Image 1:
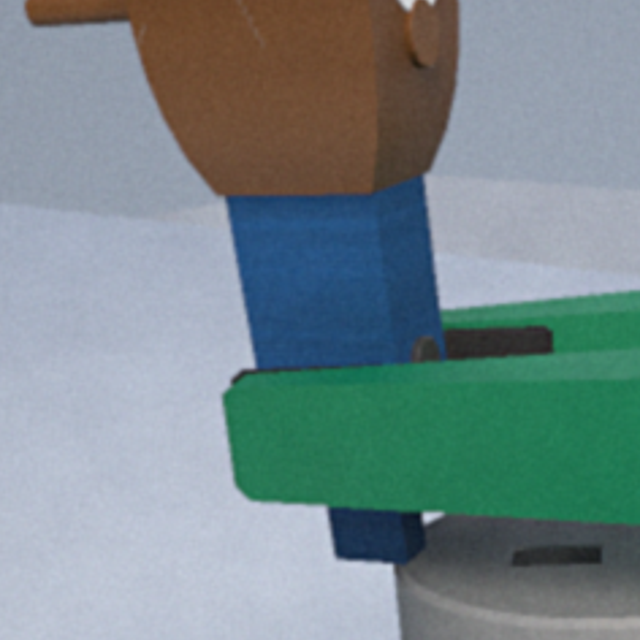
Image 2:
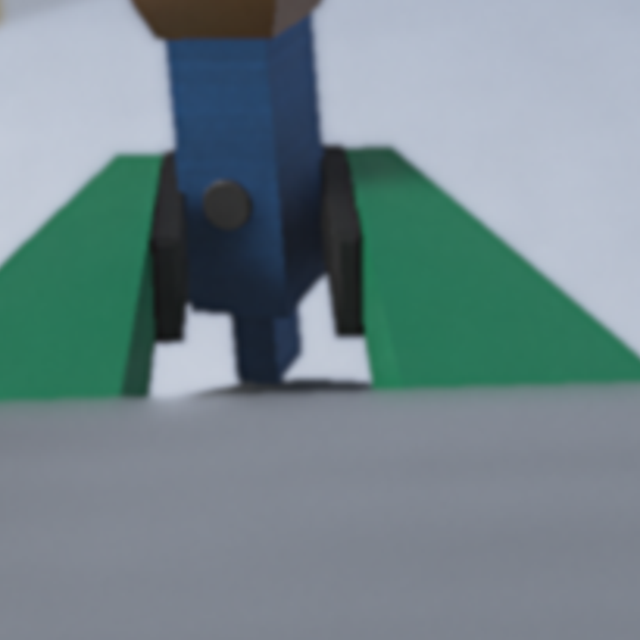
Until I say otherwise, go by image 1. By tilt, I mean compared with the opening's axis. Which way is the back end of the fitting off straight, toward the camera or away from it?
Toward the camera, by 3°.
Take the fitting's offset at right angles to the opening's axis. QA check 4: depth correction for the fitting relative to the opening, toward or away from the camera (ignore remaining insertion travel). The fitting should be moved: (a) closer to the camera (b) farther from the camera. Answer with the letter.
a
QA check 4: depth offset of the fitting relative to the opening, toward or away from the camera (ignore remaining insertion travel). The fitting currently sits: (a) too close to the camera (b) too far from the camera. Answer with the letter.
b
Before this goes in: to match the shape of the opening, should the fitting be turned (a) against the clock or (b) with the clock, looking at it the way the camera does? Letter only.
a
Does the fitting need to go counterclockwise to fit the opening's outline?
Yes
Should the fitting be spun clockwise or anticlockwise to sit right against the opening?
anticlockwise
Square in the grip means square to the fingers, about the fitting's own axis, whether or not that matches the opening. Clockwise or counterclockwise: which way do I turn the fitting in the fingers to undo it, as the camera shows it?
counterclockwise
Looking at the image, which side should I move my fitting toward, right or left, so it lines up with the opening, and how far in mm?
Right, 12.1 mm
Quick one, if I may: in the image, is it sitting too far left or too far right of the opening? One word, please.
left
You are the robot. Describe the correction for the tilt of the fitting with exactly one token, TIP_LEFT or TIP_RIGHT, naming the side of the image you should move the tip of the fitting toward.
TIP_LEFT
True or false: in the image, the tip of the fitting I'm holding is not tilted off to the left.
True
